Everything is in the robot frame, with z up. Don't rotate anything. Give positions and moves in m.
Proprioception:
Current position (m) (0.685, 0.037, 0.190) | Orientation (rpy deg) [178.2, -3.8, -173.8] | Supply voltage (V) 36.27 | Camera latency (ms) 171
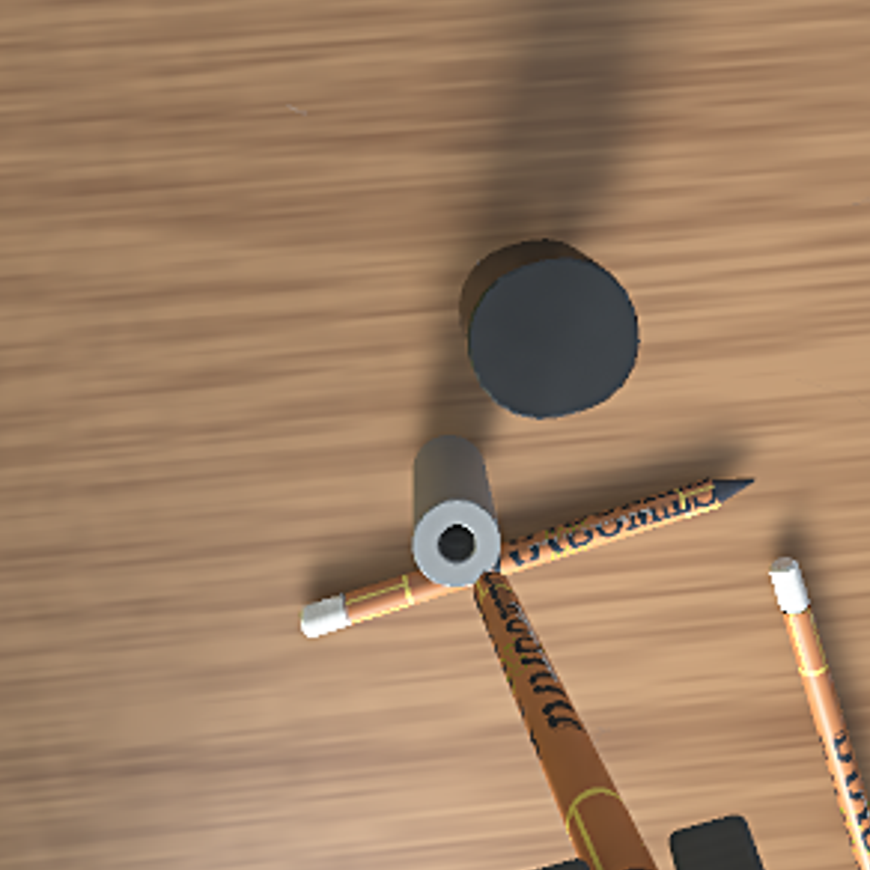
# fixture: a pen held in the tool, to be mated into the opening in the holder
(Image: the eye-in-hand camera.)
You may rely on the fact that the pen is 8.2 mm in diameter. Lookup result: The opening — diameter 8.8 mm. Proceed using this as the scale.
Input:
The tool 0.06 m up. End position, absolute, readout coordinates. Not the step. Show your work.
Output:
Now at (0.685, 0.037, 0.190)
Move by (0.000, 0.000, 0.060)
x: 0.685 + 0.000 = 0.685
y: 0.037 + 0.000 = 0.037
z: 0.190 + 0.060 = 0.250
So: (0.685, 0.037, 0.250)
